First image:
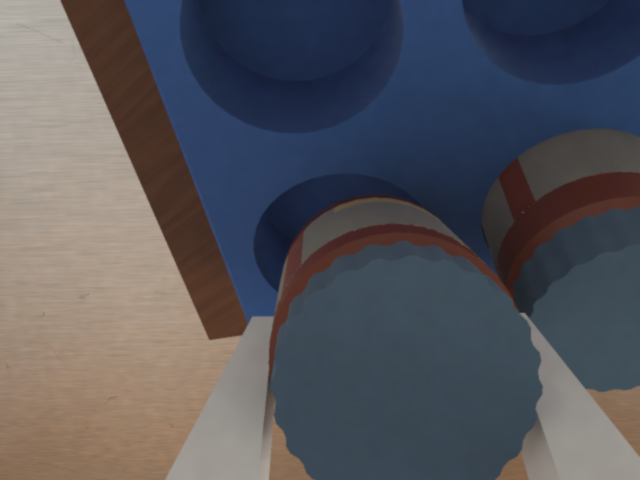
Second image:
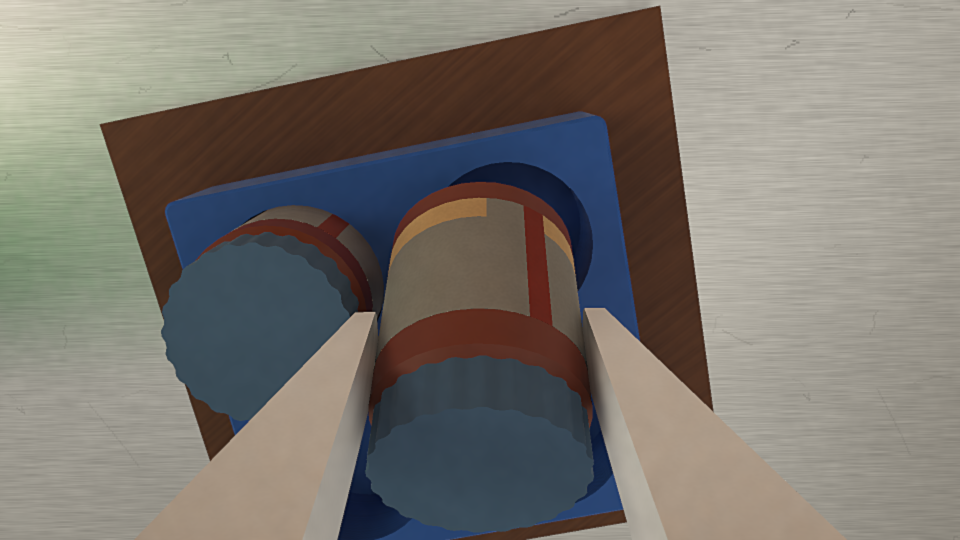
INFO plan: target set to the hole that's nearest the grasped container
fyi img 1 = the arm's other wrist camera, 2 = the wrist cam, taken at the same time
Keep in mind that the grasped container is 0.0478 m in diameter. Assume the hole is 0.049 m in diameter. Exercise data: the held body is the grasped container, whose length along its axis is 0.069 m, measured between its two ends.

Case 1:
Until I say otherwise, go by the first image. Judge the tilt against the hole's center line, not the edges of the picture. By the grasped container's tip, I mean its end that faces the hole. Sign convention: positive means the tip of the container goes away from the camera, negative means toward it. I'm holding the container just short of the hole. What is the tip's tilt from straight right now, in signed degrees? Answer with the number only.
27.7
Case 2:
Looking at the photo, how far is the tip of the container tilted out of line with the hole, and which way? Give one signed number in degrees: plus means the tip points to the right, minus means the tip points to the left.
-2.5°
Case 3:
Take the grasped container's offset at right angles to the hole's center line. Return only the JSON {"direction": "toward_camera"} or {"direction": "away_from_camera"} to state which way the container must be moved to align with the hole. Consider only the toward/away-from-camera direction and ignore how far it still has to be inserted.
{"direction": "toward_camera"}
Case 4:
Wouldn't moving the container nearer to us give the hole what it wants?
Yes
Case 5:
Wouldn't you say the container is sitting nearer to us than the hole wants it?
No
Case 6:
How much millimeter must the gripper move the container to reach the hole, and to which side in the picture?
7.2 mm to the left
